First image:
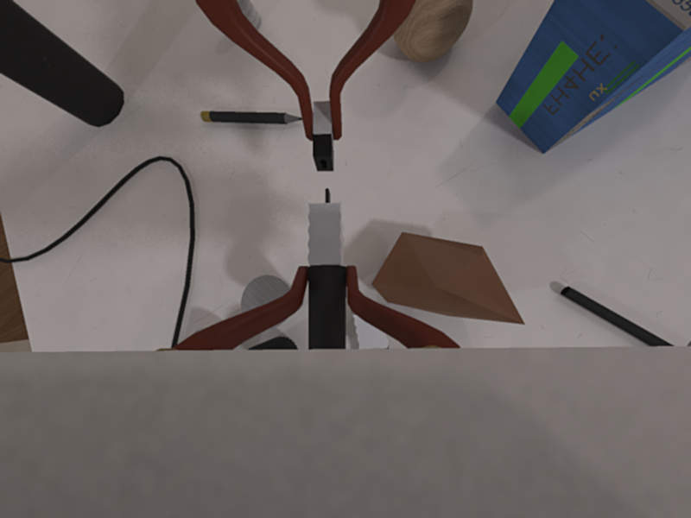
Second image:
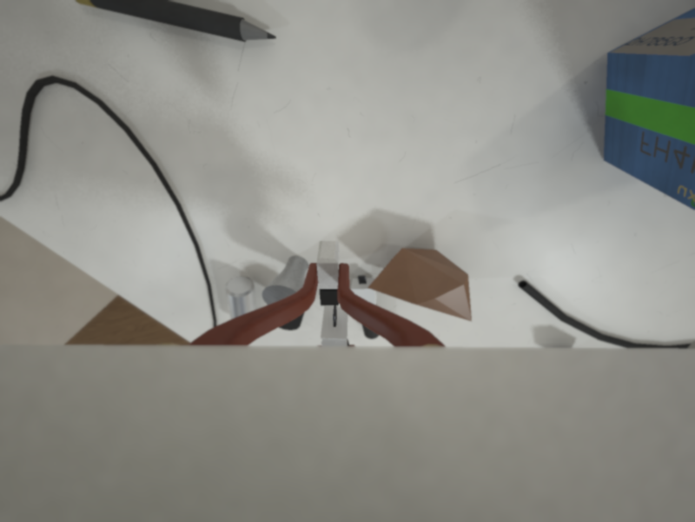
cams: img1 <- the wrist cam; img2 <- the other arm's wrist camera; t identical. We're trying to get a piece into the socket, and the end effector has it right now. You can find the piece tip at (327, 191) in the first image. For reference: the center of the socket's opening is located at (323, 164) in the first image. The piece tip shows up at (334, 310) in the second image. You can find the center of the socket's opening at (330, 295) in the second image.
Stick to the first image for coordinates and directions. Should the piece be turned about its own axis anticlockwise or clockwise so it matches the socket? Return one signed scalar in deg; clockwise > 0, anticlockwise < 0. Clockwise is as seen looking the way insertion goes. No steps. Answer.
2
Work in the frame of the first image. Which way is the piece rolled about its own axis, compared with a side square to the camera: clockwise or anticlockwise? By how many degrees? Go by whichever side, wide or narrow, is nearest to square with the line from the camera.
Hard to tell from this view: probably between 2 degrees anticlockwise and 32 degrees anticlockwise. A closer look or another angle would help.
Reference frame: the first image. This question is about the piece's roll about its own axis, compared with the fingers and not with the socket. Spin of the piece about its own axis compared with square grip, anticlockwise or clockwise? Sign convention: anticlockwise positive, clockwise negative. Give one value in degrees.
4
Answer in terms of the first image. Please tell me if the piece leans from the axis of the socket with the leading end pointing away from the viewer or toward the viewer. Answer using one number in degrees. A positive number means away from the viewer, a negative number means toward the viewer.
0
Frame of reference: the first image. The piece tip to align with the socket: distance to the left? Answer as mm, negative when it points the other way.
1.6
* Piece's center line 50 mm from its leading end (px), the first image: (327, 321)
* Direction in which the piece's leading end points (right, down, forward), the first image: [-0.01, -0.99, 0.14]
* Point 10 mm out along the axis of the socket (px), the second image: (331, 310)
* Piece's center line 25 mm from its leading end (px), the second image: (335, 340)
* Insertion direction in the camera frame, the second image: [0.02, -0.75, -0.67]
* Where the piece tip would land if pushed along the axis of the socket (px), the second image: (334, 294)
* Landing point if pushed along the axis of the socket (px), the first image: (327, 165)
